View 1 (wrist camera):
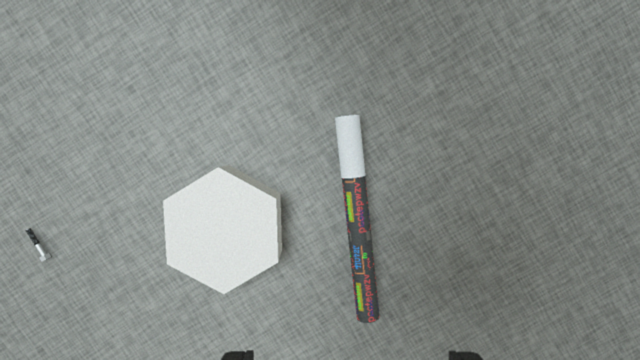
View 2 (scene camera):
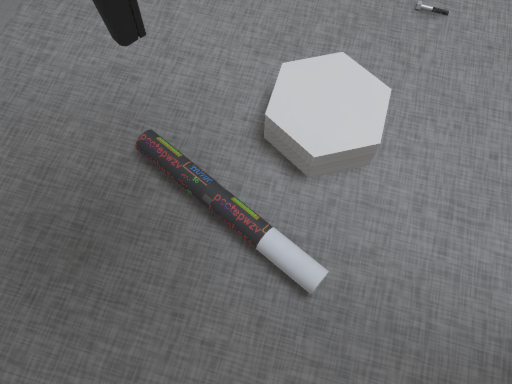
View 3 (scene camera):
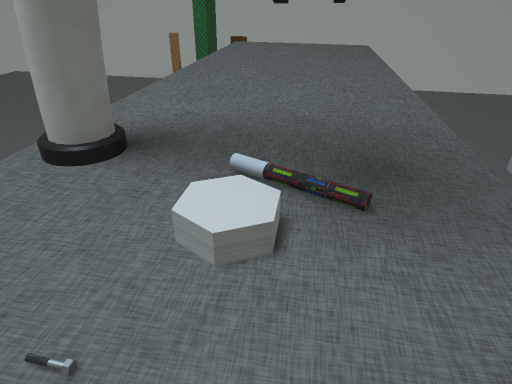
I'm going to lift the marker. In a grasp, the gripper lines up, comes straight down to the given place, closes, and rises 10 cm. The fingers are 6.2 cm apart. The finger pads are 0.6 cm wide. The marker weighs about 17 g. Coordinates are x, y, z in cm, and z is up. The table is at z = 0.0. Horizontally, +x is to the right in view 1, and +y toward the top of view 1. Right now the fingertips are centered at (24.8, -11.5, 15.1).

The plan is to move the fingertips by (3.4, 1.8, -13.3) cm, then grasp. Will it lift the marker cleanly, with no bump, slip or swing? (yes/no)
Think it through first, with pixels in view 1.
Open fingertips: (339, 217) and (434, 218)
Their height above the table: 1.8 cm
Way in: clear.
Between the pads: nothing. They close 0.2 cm short of it.
Answer: no

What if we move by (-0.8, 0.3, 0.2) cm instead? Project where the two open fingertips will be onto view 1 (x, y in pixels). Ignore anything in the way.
(226, 351) and (424, 351)

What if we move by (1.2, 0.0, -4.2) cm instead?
(298, 302) and (443, 302)
